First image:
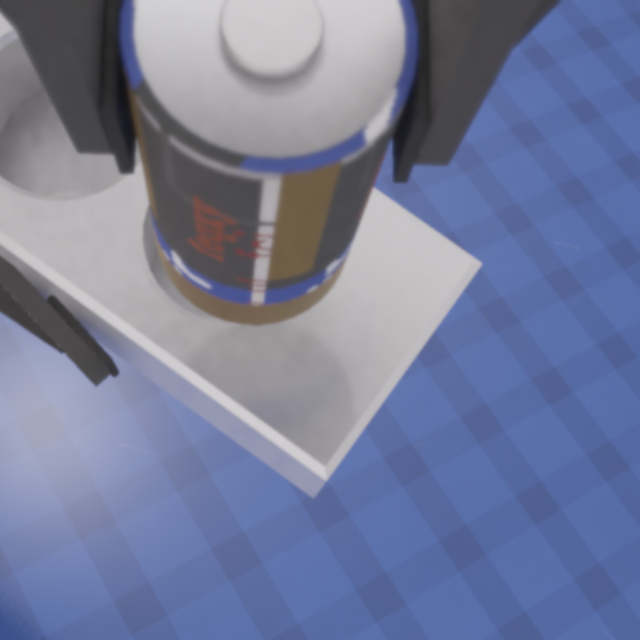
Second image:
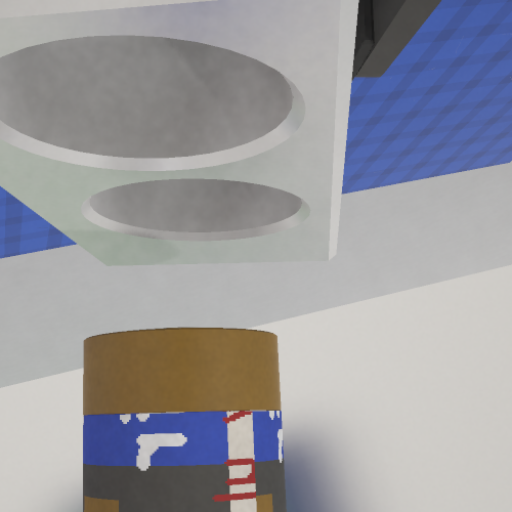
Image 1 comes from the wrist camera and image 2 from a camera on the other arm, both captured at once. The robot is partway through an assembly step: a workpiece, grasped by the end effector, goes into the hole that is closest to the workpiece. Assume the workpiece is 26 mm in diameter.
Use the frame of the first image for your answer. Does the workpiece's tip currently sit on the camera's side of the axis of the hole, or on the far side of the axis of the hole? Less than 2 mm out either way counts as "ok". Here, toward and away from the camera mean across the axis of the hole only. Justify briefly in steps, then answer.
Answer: The first image: tip at [253, 232], hole at [235, 231]
The second image: tip at [180, 337], hole at [195, 214]
Let g be the gap along the axis, d the offset away from the first image's camera, and s the offset to the right in the first image
s ≈ 2.6 mm
In the first image it looks -0.2 mm out along the axis: 0.33 g + 0.94 d - 0.02 s = -0.2
In the second image it looks 16.6 mm out along the axis: 0.96 g - 0.2 d + 0.18 s = 16.6
Solving: g = 15.6 mm, d = -5.6 mm
Answer: camera's side

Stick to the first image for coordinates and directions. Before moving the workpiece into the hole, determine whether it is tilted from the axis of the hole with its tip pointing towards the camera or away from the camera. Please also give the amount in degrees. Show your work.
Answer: If it were straight, the workpiece would be seen about 19° from end-on
It's seen about 20° from end-on
Its back end leans 20 - 19 = 1° away from the camera, so its tip points towards the camera
Answer: 1 degree towards
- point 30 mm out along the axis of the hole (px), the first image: [230, 150]
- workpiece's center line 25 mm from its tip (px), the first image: [260, 153]
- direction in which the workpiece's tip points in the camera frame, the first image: [-0.10, 0.22, 0.97]
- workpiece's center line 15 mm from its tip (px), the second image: [183, 452]
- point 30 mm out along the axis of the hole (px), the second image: [193, 449]
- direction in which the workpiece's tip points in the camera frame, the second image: [-0.03, -0.98, 0.22]
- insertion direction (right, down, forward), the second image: [0.01, -0.97, 0.23]
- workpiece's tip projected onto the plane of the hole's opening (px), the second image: [181, 225]
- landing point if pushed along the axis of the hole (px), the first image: [254, 267]

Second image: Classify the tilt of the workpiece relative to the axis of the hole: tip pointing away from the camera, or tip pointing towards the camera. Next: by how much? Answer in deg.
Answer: 1 degree towards
